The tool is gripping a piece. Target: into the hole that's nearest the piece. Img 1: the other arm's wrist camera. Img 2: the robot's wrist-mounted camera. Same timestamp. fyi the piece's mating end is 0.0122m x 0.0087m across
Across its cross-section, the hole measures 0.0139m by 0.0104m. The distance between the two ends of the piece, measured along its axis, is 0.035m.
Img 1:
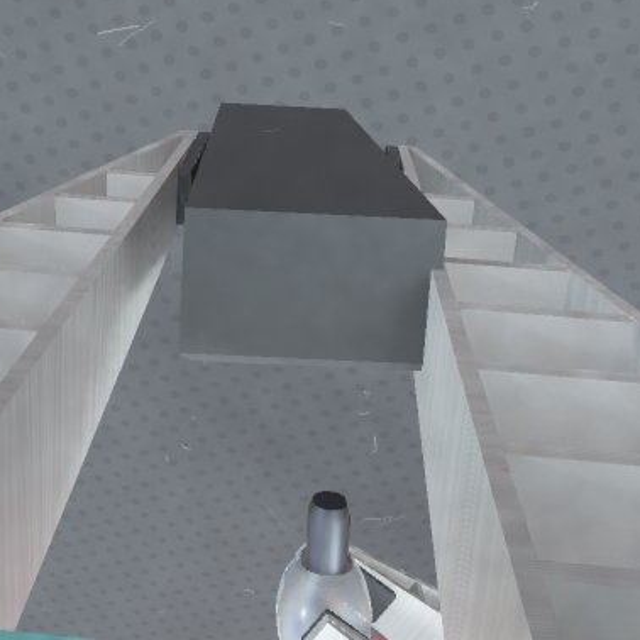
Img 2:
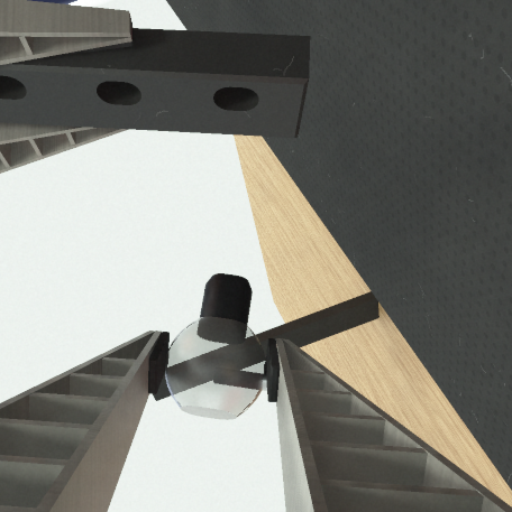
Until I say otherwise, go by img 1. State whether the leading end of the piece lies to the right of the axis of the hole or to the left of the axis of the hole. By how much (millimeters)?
9.0 mm right
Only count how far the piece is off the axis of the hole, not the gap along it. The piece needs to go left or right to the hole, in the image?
Left
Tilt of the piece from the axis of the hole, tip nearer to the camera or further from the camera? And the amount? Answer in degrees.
5° further
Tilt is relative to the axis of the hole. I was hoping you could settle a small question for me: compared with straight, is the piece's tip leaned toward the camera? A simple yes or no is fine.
No
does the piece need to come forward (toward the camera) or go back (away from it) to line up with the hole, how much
forward, 2.9 mm
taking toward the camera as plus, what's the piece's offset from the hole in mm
-2.9 mm
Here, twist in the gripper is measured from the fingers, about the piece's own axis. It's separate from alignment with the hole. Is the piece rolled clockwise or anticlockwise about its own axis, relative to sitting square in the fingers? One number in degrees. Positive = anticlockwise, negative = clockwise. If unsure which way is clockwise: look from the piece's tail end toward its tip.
0
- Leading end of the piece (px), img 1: (329, 500)
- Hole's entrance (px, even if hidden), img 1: (304, 201)
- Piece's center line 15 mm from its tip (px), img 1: (325, 569)
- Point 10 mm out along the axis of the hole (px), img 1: (302, 249)
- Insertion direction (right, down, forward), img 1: [0.05, -0.99, -0.13]
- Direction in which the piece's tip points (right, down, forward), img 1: [0.05, -1.00, -0.04]
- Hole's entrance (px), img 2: (236, 99)
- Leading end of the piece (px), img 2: (230, 280)
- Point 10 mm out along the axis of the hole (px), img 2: (234, 126)
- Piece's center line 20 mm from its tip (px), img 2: (218, 353)
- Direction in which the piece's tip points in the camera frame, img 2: [0.16, -0.93, 0.32]
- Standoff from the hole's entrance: 64.4 mm
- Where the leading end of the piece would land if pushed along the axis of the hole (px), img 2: (244, 78)
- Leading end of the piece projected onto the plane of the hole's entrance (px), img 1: (349, 201)
